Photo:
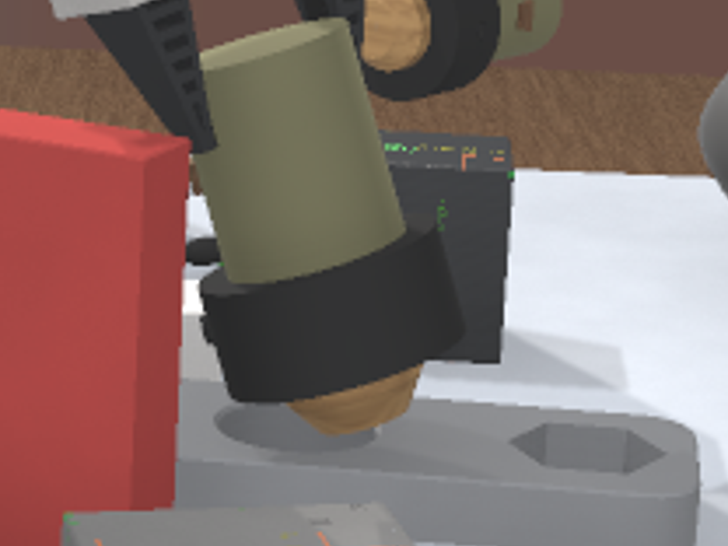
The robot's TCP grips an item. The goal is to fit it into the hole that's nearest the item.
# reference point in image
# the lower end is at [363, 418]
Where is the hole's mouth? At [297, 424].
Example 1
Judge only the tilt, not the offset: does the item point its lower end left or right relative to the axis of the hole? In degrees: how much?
right, 19 degrees
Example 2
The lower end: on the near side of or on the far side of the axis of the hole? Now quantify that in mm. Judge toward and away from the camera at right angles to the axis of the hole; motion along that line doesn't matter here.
Can't tell exactly from this view: probably between 17.0 mm to the near side and 7.0 mm to the near side. I'd look again from closer, or from another side.
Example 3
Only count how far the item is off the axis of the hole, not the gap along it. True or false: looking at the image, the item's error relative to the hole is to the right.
True
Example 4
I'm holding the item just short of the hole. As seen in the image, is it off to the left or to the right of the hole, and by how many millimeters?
To the right, 14.2 mm
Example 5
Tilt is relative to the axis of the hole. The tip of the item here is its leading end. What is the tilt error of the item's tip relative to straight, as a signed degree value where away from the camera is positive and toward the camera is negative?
-4°
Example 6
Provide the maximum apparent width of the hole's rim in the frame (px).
159 px
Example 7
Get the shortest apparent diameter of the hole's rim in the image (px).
52 px
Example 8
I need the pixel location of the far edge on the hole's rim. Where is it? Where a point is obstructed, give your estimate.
[299, 399]
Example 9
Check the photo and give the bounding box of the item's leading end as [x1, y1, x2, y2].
[318, 401, 409, 435]
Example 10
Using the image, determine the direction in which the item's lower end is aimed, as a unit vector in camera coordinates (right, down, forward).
[0.28, 0.95, 0.17]
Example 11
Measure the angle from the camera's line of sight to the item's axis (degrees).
76 degrees
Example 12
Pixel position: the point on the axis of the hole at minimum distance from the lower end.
[299, 396]
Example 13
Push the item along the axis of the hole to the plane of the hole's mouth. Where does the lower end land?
[362, 446]
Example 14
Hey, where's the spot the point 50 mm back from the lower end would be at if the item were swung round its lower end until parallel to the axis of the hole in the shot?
[377, 191]
